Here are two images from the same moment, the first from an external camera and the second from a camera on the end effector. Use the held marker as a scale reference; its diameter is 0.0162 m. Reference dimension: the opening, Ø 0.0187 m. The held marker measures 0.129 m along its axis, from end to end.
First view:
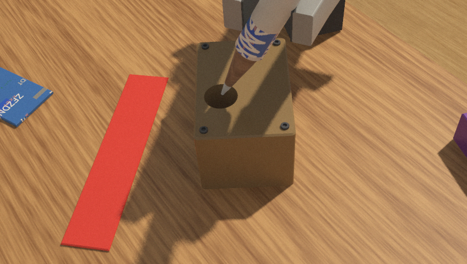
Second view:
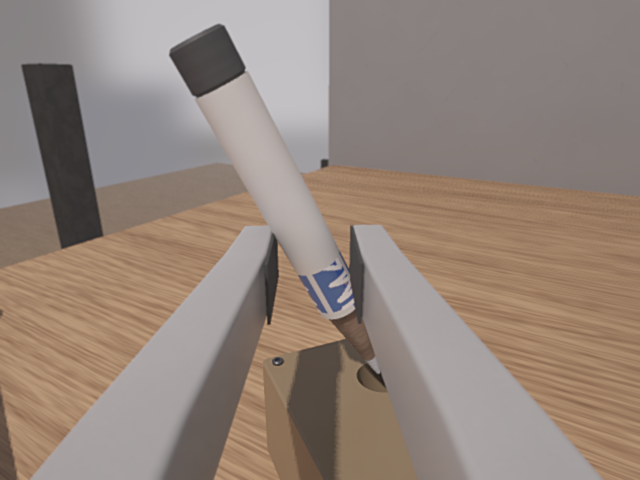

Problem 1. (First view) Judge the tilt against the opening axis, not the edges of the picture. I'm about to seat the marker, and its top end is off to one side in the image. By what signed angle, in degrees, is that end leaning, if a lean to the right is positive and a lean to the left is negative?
26°
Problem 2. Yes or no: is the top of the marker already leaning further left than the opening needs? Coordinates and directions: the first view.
no
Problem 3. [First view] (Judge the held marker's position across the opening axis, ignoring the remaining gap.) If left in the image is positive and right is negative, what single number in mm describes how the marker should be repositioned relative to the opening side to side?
+0.9 mm
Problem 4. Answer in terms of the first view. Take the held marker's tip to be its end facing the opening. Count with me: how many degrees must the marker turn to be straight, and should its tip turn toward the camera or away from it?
4 degrees, toward the camera.
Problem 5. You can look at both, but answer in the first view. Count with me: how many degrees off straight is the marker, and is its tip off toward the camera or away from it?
4 degrees, away from the camera.
